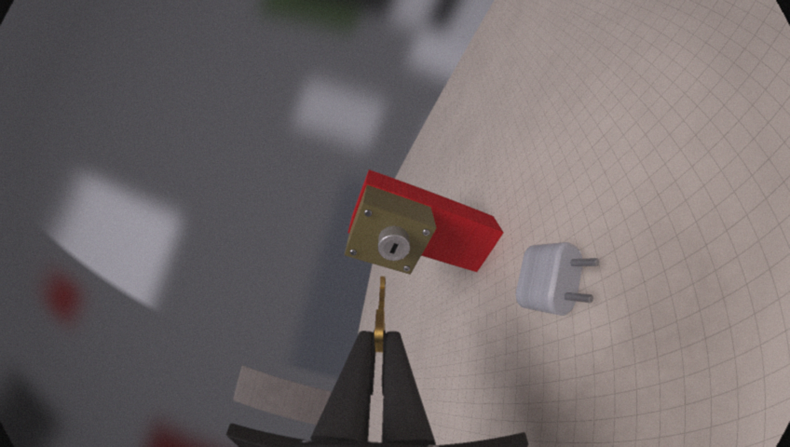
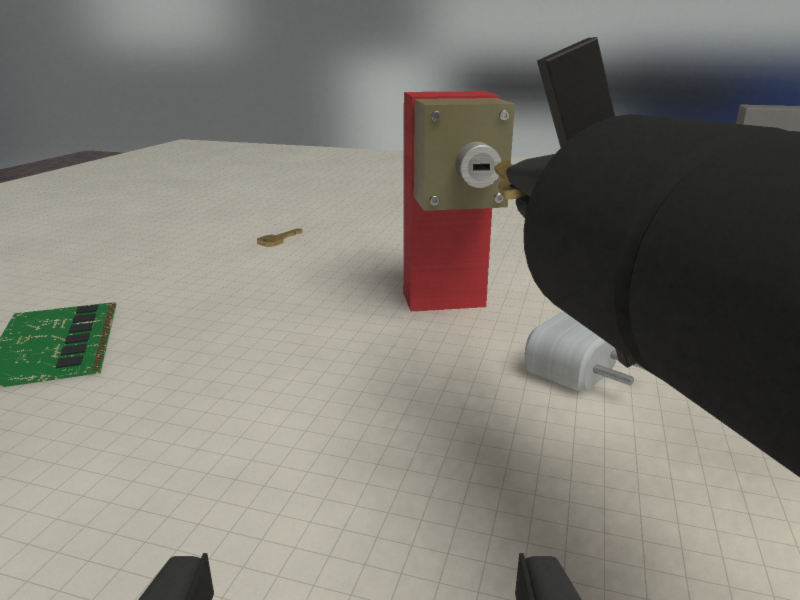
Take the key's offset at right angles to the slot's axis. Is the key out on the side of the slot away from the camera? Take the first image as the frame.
No
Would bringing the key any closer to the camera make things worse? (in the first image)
Yes
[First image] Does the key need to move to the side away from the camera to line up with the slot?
Yes
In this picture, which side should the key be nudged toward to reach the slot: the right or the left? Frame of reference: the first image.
It should be nudged toward the right.
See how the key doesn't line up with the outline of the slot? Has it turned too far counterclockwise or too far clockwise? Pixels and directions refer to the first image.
counterclockwise
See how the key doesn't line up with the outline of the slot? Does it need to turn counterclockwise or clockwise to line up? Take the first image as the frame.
clockwise
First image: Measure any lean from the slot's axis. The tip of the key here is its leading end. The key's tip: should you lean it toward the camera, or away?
away
